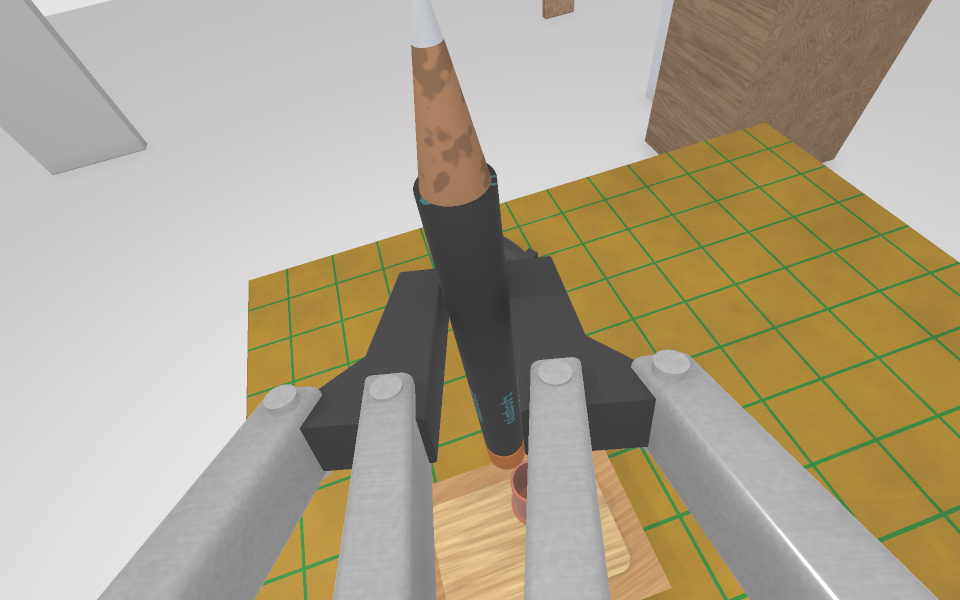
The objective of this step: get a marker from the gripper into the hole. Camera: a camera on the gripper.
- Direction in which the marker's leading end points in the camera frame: [0.12, 0.61, 0.78]
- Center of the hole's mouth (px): [530, 480]

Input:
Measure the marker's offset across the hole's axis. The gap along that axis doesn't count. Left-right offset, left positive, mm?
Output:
7.7 mm

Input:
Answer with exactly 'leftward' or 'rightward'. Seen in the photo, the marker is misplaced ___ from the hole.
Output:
leftward
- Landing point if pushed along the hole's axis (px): [515, 495]
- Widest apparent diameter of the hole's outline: 37 px
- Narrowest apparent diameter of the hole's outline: 35 px

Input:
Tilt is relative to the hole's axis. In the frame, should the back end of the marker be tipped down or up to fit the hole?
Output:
down

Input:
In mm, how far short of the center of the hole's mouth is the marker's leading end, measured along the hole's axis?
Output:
Hard to tell from nearly end-on: roughly 52 to 76 mm. A look from the side would help.
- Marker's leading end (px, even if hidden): [506, 452]

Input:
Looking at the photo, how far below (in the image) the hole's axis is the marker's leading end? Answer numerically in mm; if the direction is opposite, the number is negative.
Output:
6.6

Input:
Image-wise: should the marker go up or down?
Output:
Up
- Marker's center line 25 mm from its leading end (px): [501, 424]
